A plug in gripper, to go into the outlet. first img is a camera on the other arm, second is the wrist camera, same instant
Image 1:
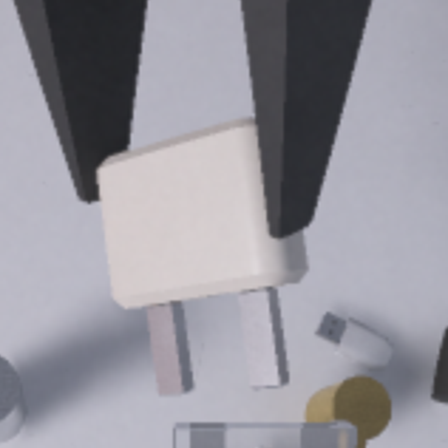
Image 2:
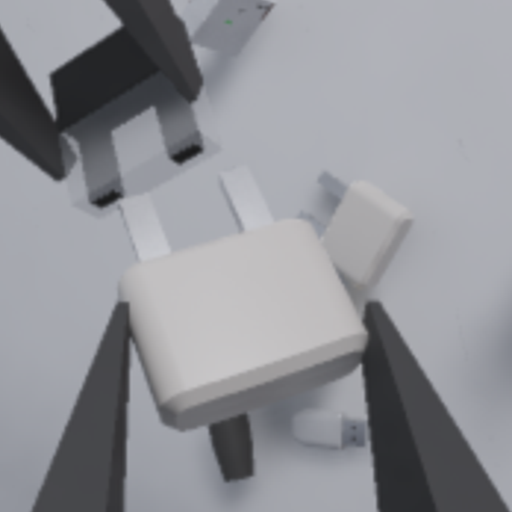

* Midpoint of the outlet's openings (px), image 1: (263, 425)
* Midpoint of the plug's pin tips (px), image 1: (221, 391)
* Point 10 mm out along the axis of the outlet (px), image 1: (264, 374)
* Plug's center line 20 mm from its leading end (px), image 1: (207, 289)
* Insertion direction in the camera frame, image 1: [0.00, 1.00, -0.05]
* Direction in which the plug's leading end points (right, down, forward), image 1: [0.14, 0.99, -0.03]
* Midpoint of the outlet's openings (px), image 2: (146, 177)
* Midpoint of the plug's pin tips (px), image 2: (183, 186)
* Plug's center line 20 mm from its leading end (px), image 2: (215, 262)
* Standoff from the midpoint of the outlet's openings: 7 mm
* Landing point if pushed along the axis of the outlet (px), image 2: (175, 160)
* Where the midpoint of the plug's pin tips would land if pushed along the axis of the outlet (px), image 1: (221, 425)
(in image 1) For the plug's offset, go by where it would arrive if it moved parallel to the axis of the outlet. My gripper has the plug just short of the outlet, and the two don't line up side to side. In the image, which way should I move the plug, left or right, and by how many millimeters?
Right, 8 mm
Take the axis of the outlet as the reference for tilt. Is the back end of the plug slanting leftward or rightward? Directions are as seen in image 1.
It slants leftward.
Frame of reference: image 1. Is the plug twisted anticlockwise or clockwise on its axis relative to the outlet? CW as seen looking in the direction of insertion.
Clockwise
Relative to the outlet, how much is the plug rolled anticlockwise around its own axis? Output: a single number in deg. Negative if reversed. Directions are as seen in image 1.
-34
